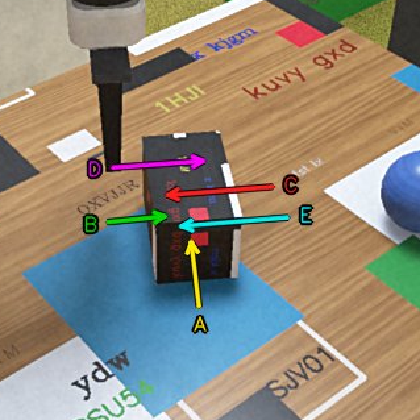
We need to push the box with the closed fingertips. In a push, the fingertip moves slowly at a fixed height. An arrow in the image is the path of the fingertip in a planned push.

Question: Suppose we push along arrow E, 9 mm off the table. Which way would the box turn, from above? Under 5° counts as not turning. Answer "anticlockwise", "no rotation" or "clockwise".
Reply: no rotation
